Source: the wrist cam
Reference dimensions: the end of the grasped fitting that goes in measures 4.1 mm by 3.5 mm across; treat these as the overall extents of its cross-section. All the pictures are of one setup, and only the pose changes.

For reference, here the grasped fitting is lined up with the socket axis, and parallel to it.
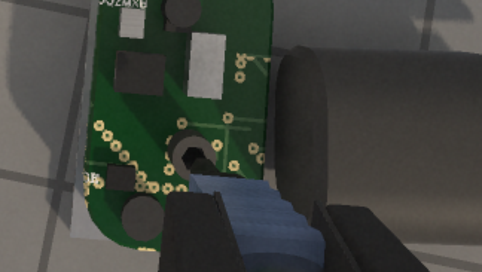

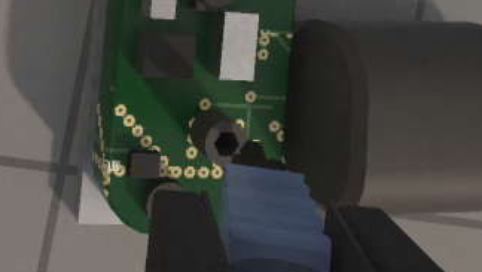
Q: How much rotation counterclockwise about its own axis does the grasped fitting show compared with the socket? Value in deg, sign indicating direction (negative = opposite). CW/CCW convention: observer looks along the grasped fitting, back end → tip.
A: -0.4
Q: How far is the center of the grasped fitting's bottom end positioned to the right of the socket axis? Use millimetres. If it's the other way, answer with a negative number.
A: 3

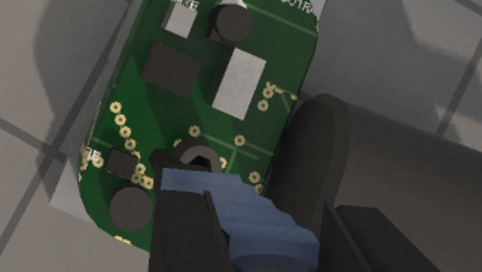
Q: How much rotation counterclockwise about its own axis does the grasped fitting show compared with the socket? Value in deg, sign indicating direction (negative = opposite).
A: 15.8
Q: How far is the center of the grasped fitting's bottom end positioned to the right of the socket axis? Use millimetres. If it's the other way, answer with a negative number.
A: -8
